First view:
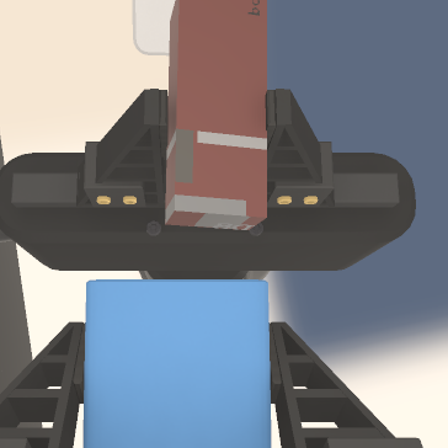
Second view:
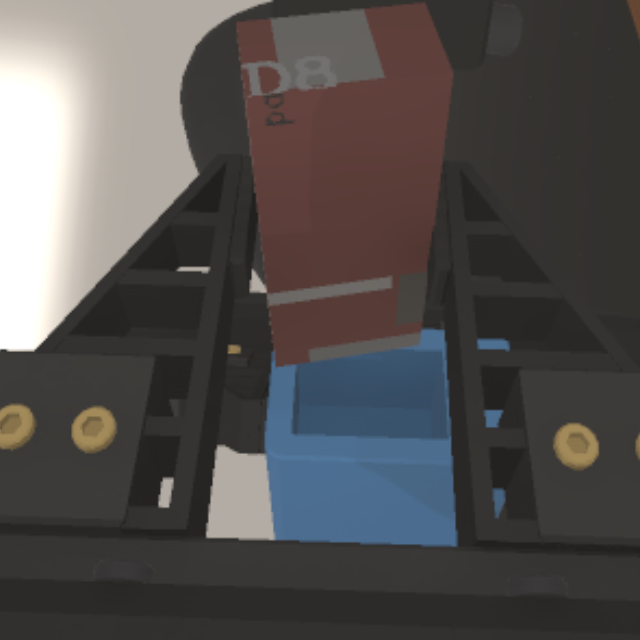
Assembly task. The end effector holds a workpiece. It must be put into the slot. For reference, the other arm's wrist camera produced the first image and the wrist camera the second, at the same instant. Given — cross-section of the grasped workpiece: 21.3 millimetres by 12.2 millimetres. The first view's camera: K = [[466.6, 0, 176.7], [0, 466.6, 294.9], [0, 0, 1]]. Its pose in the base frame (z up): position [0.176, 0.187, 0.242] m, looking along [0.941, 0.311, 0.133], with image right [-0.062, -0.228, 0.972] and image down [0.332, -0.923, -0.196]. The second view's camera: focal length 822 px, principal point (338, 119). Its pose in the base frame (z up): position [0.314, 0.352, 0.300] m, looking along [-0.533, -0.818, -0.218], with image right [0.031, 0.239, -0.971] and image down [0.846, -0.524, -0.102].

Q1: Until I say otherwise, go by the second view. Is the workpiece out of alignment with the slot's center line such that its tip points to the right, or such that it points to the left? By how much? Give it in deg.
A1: Right, 1°
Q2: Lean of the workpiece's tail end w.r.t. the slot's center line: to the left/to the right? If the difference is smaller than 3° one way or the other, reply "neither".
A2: neither
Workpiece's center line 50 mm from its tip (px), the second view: (340, 69)
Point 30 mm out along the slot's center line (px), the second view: (379, 283)
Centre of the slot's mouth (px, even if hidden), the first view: (192, 286)
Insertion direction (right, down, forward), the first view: [0.00, 0.99, -0.11]
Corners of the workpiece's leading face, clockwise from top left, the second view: (267, 296), (401, 277), (419, 345), (275, 367)
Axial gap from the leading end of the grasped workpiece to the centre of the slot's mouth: 15 mm
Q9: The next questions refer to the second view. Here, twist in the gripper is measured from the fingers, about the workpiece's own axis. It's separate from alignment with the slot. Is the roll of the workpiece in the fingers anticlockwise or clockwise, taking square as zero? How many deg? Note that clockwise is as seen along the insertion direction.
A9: Anticlockwise, 11°
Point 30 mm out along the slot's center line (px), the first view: (192, 165)
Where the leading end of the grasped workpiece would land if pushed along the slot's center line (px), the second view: (339, 369)
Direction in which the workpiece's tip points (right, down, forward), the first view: [-0.02, 0.99, -0.10]
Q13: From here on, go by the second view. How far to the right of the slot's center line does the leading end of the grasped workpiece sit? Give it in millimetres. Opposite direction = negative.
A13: -5
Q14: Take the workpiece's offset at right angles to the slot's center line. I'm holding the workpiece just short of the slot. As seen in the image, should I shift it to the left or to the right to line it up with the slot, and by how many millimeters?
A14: To the right, 5 mm
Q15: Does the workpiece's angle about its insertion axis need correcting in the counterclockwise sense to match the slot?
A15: No.
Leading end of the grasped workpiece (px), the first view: (214, 221)
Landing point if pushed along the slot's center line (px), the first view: (214, 284)
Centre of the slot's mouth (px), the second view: (369, 390)
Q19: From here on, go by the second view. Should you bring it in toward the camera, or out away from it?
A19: In toward the camera
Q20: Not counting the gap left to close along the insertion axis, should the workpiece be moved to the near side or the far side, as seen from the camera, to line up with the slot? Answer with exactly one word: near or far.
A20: near
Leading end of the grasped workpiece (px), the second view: (341, 320)
